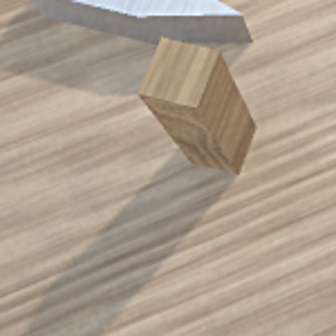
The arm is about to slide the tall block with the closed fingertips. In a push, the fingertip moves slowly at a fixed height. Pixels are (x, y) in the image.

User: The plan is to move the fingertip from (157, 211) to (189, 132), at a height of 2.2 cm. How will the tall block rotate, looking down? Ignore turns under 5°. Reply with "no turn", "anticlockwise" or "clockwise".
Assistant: clockwise
